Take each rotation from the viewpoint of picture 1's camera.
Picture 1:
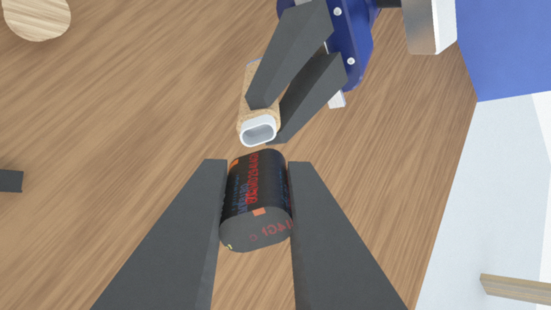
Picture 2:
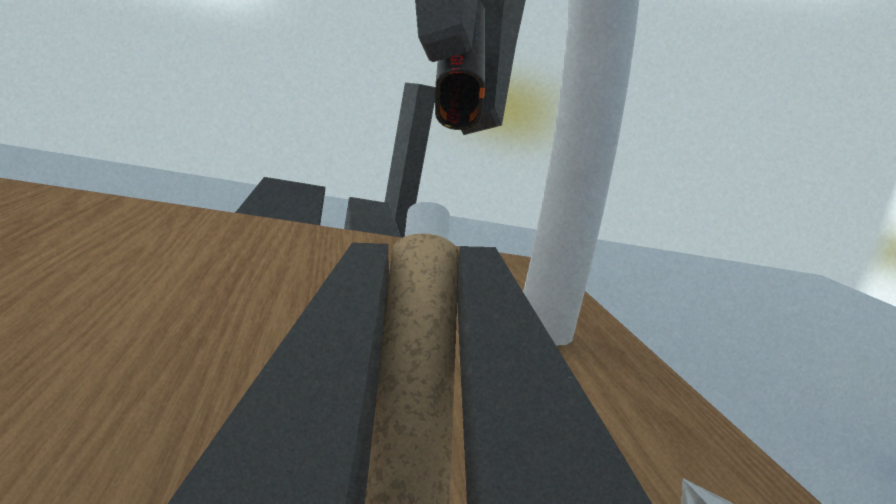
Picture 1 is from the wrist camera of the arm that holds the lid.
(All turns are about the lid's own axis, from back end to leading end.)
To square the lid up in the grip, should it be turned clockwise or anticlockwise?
clockwise

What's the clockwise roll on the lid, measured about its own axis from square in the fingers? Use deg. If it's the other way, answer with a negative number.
-22

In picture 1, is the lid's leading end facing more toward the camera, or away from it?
away
